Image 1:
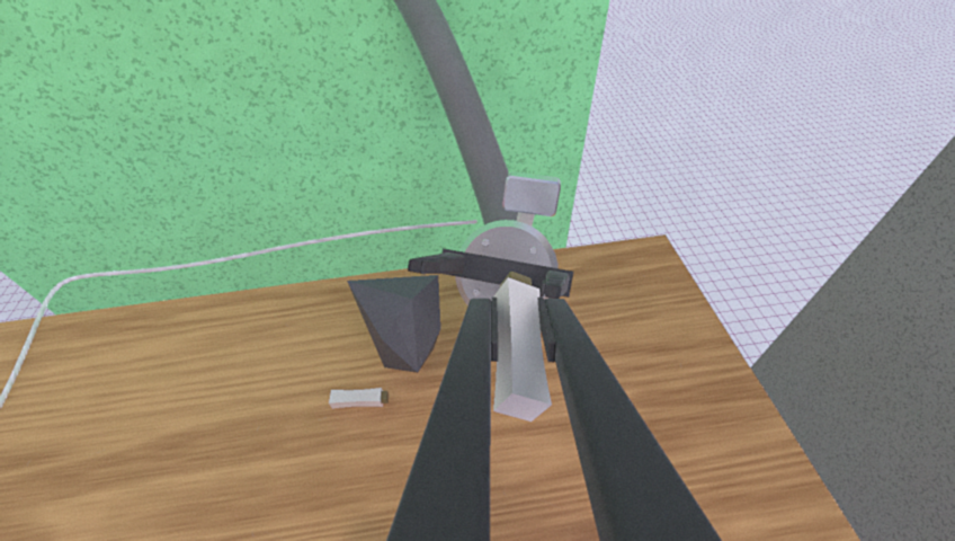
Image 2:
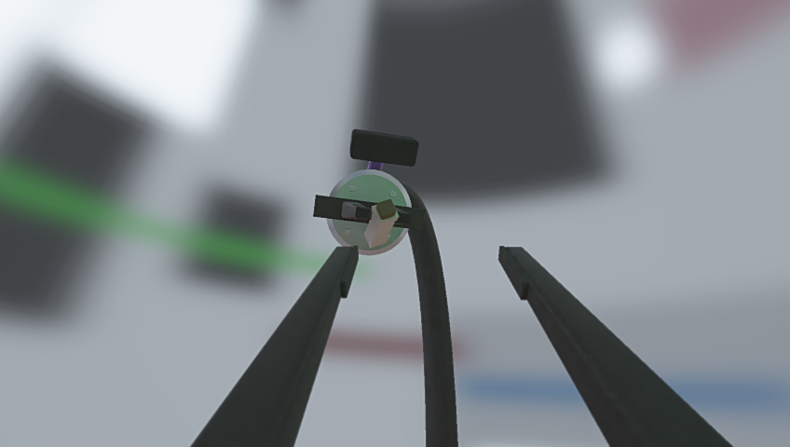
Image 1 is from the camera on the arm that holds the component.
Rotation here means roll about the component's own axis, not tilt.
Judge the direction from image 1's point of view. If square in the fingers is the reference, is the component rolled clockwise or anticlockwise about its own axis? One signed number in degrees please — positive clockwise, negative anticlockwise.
27

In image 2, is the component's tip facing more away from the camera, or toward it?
toward
